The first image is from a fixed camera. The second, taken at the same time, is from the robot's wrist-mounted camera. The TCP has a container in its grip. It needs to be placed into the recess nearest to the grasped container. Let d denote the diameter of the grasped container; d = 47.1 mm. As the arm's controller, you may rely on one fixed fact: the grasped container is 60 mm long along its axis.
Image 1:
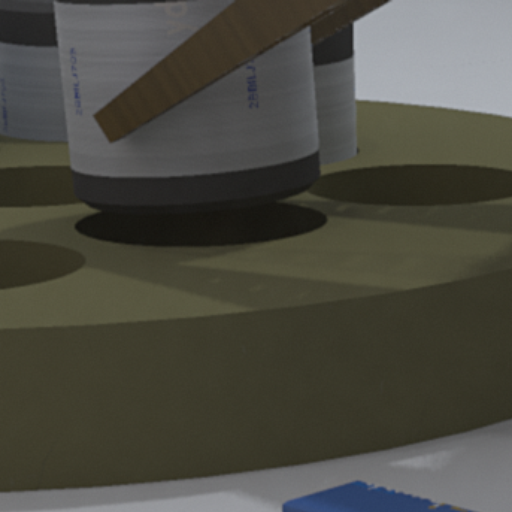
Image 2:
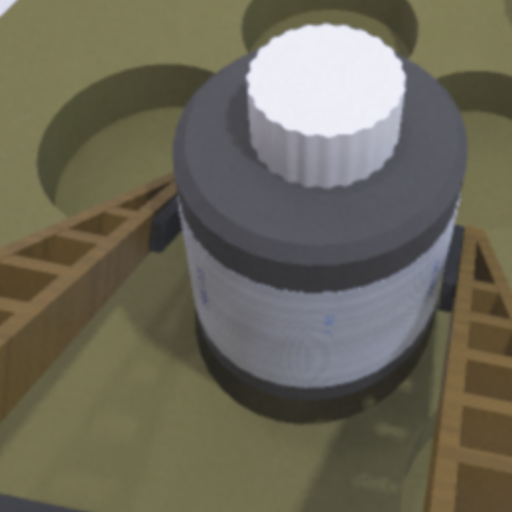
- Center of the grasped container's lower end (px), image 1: (198, 193)
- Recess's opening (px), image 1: (201, 222)
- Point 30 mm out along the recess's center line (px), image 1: (195, 64)
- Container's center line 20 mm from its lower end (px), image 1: (189, 88)
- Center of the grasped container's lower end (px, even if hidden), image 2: (320, 284)
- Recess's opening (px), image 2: (318, 299)
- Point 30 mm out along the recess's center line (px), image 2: (318, 221)
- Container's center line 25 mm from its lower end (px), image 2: (322, 211)
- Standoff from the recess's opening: 5 mm
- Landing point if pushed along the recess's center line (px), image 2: (320, 297)
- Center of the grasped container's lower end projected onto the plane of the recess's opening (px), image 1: (199, 221)
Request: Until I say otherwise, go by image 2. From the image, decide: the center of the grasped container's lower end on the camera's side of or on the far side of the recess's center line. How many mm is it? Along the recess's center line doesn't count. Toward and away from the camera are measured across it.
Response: 0 mm
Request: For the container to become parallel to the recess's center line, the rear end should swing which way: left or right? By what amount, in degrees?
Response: 1° left
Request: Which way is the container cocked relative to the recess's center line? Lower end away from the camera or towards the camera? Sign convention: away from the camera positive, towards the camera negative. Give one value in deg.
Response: -3
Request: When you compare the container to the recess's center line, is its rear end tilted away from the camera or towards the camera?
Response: Away
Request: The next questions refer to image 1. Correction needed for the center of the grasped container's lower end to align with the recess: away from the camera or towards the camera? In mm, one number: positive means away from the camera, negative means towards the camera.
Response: 0
